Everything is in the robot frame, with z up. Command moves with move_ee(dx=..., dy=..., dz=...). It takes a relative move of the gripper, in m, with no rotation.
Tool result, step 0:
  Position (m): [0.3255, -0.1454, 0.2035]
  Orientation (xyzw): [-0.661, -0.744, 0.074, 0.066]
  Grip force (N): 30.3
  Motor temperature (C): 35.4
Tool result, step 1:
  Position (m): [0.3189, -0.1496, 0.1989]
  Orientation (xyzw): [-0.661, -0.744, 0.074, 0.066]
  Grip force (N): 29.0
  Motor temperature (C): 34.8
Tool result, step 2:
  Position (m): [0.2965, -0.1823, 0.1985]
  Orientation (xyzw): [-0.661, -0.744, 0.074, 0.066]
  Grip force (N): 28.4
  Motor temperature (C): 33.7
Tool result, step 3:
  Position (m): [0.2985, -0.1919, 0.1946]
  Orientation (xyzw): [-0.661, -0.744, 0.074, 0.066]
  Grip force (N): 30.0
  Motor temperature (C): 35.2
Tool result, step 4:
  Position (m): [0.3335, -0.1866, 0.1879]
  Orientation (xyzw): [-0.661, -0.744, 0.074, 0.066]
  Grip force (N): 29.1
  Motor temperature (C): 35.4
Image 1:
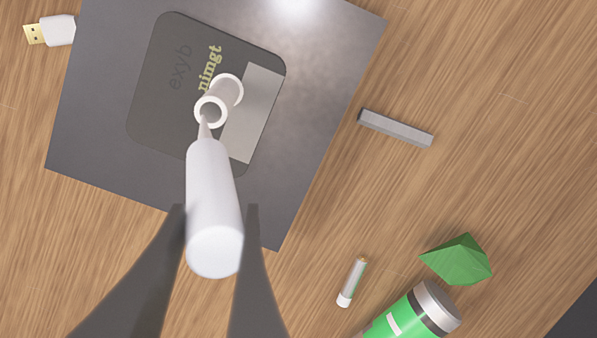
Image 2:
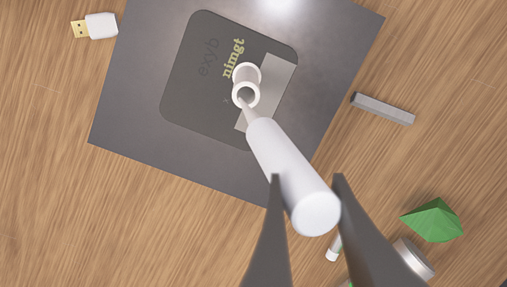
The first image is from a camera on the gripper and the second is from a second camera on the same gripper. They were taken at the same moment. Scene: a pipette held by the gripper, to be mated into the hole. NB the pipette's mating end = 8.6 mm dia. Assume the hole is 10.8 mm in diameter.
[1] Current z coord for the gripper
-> 0.1879
